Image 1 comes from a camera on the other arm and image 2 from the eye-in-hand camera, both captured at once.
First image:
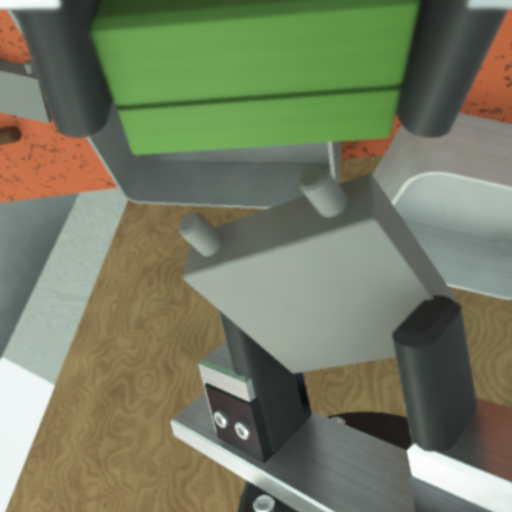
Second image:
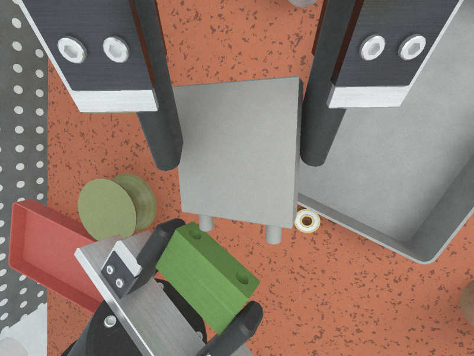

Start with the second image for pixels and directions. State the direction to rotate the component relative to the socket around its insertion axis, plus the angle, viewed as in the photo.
clockwise, 6°
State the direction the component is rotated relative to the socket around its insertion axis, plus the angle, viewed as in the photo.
counterclockwise, 6°
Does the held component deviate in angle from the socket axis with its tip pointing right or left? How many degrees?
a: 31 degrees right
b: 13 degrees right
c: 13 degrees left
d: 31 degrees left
a
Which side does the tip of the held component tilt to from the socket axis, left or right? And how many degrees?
31 degrees right
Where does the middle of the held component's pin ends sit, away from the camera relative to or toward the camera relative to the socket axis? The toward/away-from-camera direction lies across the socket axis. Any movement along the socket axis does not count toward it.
toward
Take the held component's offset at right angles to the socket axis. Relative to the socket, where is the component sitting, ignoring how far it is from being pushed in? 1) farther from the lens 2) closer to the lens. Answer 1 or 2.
2
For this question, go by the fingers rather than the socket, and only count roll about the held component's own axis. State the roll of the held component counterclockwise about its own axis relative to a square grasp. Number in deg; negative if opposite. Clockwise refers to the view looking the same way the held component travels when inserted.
-24
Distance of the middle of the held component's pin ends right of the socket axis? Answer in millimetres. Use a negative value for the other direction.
2.3
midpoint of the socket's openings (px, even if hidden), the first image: (257, 116)
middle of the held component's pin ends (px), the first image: (245, 200)
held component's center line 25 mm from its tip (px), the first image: (312, 273)
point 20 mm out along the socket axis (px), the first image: (262, 191)
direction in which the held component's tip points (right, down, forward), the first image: [-0.58, -0.65, -0.50]
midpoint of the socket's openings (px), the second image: (217, 255)
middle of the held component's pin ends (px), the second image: (238, 234)
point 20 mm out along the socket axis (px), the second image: (241, 219)
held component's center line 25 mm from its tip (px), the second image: (236, 170)
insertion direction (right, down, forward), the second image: [-0.49, 0.81, 0.31]
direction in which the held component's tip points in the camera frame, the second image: [0.02, 0.97, 0.25]
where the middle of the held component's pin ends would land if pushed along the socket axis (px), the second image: (217, 265)
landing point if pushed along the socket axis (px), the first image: (238, 138)
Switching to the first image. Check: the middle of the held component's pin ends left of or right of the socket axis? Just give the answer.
left
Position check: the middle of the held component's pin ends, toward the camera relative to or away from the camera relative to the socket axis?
toward
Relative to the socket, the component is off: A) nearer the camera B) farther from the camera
A
